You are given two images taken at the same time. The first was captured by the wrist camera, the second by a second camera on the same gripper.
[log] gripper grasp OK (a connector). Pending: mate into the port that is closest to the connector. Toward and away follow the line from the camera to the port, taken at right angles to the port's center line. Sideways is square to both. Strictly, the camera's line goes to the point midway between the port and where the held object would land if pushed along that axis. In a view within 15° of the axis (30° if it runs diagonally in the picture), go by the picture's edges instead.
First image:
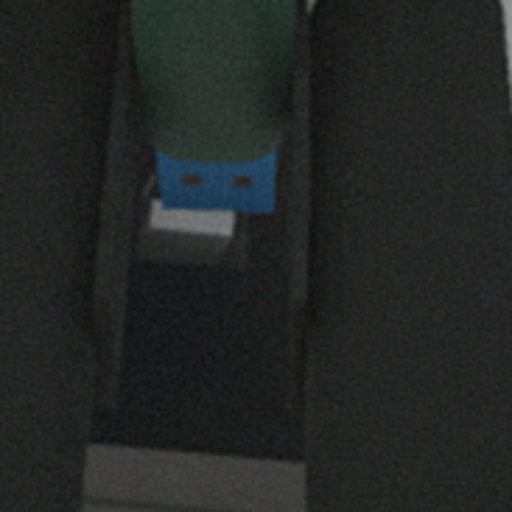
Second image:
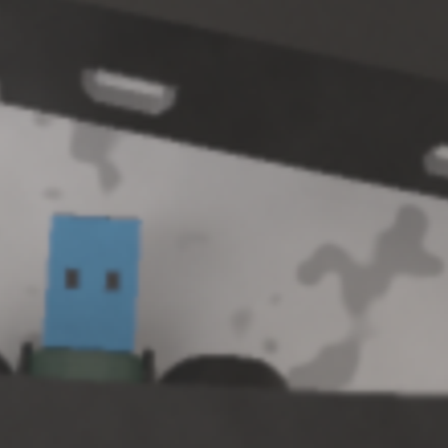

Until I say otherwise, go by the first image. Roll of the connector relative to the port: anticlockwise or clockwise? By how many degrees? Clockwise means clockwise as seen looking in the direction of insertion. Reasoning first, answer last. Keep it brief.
Across its tip, its midline runs from (164, 164) to (275, 167)
Matched to the port, that would run from (164, 163) to (274, 168)
So it's rolled about 1° anticlockwise
Answer: 1 deg anticlockwise
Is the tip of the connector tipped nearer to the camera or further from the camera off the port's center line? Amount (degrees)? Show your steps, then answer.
Tip at (219, 165)
20 mm back along its center line: (215, 41)
If it were straight, that would be at (263, 70)
The difference has a component of 8.5 px further from the camera
At about 14.36 px/mm, that's 8.5 / 14.36 = 0.6 mm
Its back end leans asin(0.6 / 20) = 2° that way, so its tip points nearer to the camera
Answer: 2 deg nearer
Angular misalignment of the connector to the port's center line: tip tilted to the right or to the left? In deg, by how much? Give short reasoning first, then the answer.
Tip at (219, 165)
20 mm back along its center line: (215, 41)
If it were straight, that would be at (263, 70)
The difference has a component of 56.0 px to the left
At about 15.54 px/mm, that's 56.0 / 15.54 = 3.6 mm
Its back end leans asin(3.6 / 20) = 10° that way, so its tip points to the right
Answer: 10 deg right
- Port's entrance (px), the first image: (193, 214)
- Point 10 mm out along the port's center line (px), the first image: (211, 175)
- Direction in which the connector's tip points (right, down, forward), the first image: [0.02, 0.45, 0.89]
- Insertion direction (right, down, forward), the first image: [-0.13, 0.36, 0.93]
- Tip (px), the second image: (96, 222)
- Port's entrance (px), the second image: (127, 93)
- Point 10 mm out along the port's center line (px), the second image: (104, 193)
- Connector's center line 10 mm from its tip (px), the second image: (89, 332)
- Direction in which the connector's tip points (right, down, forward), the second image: [0.07, -0.94, 0.32]
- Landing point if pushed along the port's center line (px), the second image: (125, 92)
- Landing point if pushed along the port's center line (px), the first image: (196, 217)
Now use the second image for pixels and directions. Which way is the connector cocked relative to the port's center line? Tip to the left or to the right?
Left
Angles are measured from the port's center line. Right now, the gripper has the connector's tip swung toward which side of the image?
Left
